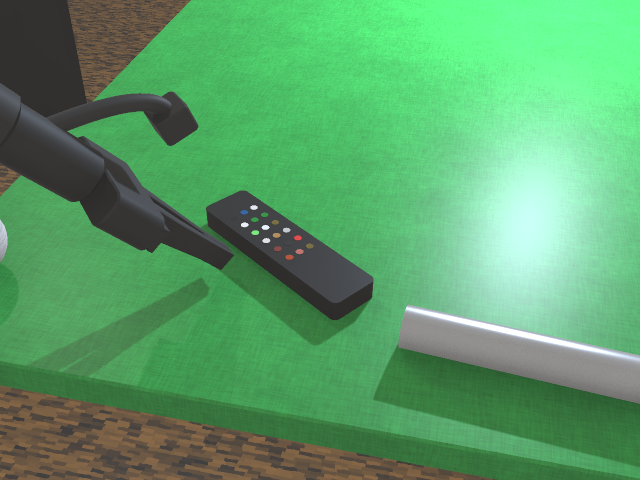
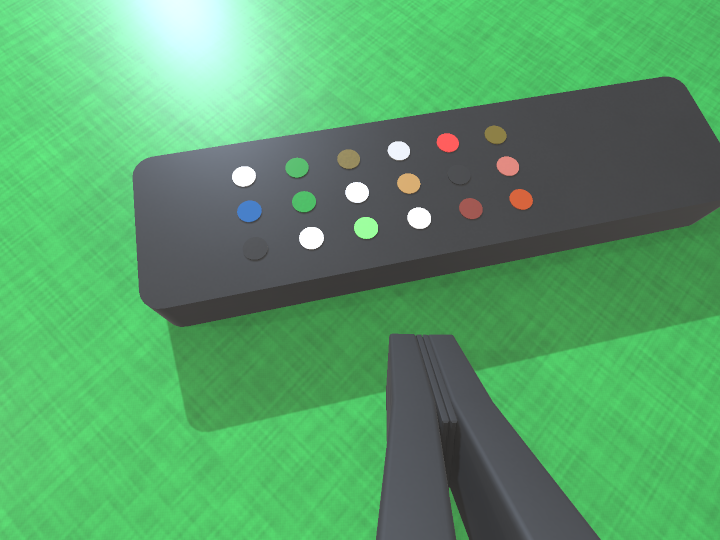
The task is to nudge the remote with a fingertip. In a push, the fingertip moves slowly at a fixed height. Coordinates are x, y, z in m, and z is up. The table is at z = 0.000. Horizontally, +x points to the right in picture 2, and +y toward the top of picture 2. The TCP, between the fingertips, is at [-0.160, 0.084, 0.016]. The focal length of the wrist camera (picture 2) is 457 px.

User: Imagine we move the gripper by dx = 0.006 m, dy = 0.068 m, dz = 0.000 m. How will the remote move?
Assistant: It slides, and turns clockwise by about 15° (seen from above).
